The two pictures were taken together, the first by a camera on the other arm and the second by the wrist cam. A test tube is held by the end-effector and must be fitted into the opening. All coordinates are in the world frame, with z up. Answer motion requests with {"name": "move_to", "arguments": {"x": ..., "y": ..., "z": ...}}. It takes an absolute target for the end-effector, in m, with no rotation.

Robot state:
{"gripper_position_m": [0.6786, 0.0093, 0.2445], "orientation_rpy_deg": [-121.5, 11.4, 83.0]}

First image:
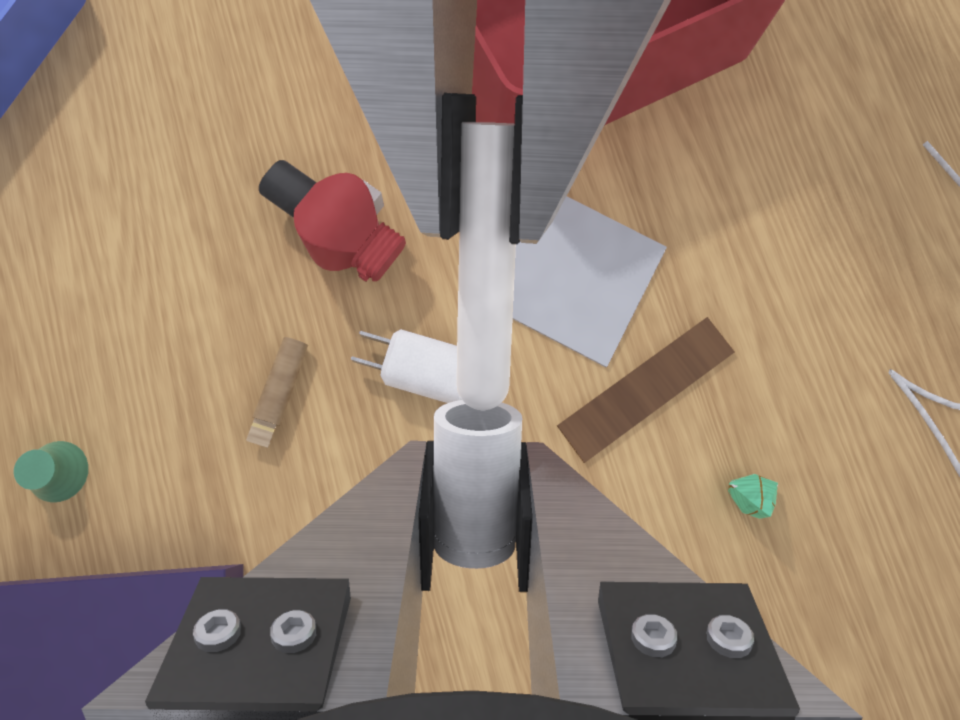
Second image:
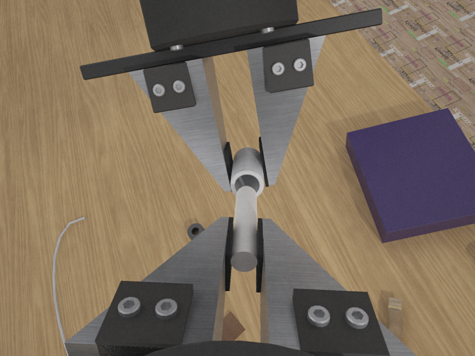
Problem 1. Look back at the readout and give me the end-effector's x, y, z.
[0.6786, 0.0093, 0.2445]

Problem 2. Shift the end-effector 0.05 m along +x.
{"name": "move_to", "arguments": {"x": 0.7286, "y": 0.0093, "z": 0.2445}}
